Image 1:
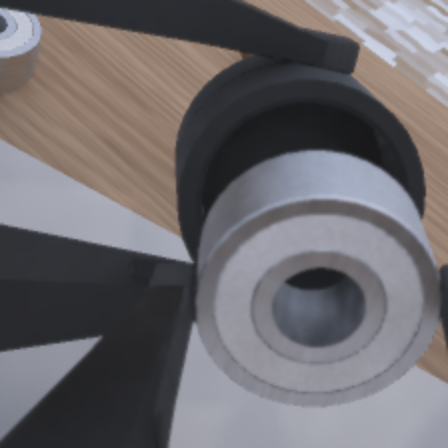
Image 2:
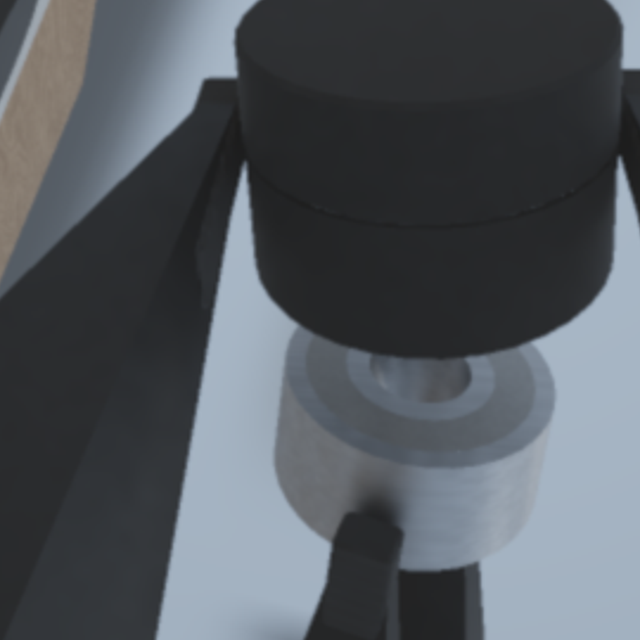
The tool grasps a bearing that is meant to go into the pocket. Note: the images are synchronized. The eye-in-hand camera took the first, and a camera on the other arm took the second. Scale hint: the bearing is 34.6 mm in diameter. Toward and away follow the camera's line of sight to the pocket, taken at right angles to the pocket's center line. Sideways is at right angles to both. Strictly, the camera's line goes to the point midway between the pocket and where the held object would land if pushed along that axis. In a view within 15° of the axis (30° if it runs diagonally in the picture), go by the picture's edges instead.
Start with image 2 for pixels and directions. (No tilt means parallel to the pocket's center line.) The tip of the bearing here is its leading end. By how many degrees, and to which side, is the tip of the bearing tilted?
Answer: 9° to the right

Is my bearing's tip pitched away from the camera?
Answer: Yes.

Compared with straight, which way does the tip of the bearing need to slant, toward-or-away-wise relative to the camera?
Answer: Toward the camera

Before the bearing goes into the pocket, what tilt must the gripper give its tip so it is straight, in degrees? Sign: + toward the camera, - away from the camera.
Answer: +3°

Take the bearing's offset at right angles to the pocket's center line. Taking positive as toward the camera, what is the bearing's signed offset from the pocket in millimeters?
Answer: +1.0 mm

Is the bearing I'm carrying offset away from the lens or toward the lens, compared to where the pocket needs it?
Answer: It's offset toward the lens.

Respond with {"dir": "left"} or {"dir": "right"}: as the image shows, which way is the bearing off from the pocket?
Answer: {"dir": "left"}

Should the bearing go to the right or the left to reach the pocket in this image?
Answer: The right
